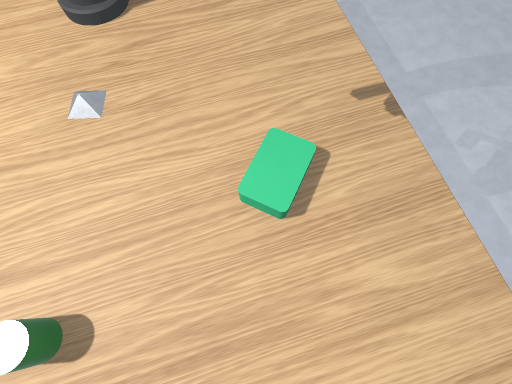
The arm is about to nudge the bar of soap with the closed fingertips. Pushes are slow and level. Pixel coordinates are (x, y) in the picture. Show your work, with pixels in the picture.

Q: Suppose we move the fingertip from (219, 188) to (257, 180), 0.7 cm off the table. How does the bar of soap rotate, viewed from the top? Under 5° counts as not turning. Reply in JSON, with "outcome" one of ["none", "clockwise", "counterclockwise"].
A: Center of mass: (277, 172)
Looking along the push, its line passes 0.3 cm right of the center of mass.
The fingertip meets that side 37° from head-on, so it slides along it, and the force ends up right of the center of mass.
That turns it counterclockwise.
Answer: {"outcome": "counterclockwise"}
